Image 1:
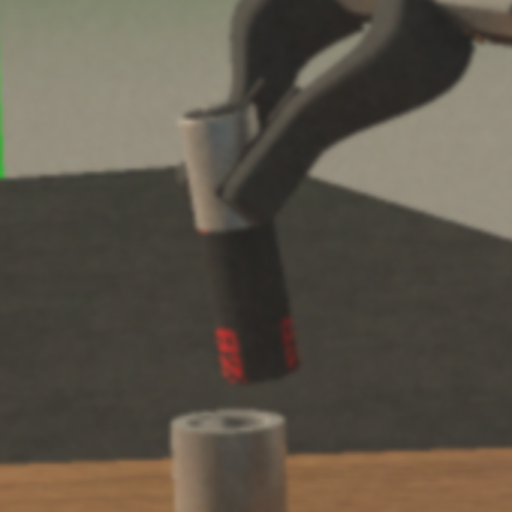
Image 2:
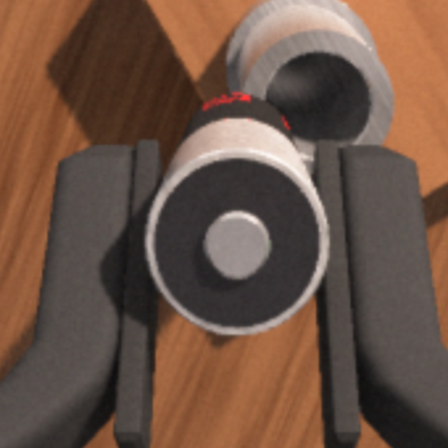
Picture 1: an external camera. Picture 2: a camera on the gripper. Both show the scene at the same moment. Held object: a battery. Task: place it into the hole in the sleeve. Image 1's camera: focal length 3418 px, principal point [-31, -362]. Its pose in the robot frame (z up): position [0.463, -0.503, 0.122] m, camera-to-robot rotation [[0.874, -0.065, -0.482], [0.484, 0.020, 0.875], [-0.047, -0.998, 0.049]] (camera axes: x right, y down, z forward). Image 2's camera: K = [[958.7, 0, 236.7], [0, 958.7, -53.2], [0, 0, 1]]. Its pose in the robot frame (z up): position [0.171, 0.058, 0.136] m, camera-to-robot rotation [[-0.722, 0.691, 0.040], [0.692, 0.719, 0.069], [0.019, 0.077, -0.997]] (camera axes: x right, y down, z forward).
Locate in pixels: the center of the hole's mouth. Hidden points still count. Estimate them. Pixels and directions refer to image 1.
[227, 421]

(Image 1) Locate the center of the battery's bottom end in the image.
[262, 373]

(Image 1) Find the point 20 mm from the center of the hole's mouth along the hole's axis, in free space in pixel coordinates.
[222, 315]

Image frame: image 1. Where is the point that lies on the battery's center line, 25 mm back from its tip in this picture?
[239, 242]

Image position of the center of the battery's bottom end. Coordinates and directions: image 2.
[237, 148]

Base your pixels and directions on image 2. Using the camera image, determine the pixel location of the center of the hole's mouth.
[318, 105]

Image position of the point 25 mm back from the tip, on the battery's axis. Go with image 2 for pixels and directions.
[237, 183]

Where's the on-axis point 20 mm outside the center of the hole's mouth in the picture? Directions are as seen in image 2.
[335, 145]

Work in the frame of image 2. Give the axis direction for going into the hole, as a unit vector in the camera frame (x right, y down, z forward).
[-0.02, -0.08, 1.00]

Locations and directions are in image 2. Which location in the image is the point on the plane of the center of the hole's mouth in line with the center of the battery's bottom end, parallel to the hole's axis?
[235, 127]

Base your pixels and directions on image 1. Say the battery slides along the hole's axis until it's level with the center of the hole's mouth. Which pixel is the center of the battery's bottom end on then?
[265, 429]

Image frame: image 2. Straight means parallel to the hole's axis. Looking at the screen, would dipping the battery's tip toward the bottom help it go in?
No

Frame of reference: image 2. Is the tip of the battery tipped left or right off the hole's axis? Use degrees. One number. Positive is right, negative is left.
1.1

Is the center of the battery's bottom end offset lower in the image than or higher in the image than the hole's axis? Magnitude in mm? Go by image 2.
3 mm lower
